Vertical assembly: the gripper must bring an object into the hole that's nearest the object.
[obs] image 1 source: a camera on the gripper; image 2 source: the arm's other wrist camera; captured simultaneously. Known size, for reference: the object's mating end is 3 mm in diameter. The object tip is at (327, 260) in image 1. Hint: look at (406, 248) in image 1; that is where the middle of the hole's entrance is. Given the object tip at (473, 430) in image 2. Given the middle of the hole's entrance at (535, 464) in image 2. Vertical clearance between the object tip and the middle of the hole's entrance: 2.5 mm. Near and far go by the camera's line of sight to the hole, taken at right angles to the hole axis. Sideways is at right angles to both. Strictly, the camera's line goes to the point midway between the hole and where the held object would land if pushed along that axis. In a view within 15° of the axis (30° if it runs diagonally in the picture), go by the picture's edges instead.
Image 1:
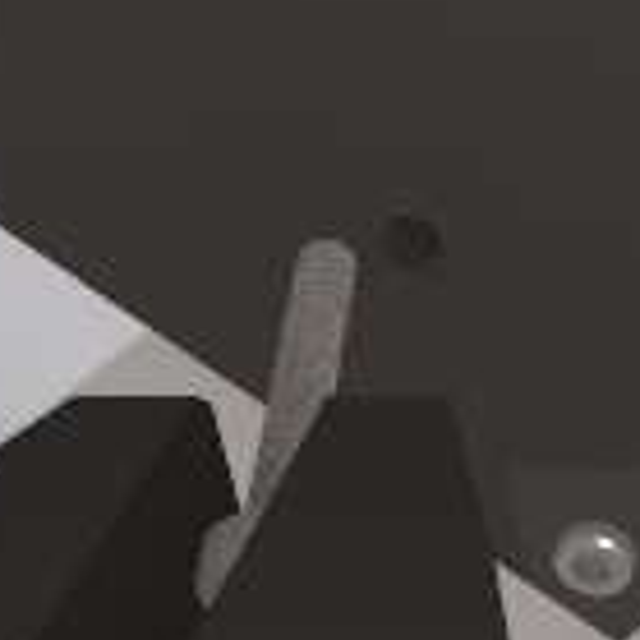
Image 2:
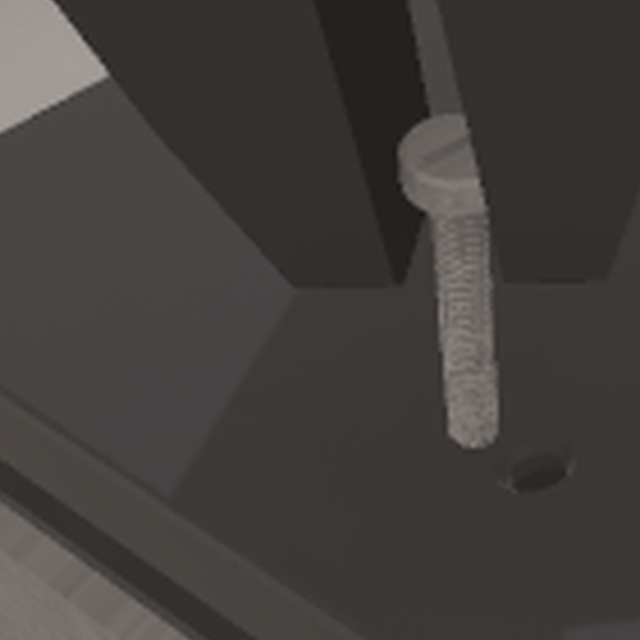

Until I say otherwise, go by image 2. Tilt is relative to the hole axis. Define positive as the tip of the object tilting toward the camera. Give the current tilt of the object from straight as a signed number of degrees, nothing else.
-13

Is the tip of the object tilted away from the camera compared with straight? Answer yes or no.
yes

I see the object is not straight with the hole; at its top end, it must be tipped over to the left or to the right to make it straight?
It must be tipped to the left.

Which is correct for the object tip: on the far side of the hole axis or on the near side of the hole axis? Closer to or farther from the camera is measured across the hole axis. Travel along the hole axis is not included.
Far side
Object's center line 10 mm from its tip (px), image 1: (301, 398)
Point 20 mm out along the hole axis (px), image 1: (245, 492)
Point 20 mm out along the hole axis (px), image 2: (446, 177)
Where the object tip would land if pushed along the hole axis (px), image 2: (484, 462)
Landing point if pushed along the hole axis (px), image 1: (345, 235)

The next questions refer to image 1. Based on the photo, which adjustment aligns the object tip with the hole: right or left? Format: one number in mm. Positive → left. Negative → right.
-3.0

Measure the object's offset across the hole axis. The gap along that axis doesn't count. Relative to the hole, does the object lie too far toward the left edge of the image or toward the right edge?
It lies too far toward the left edge.
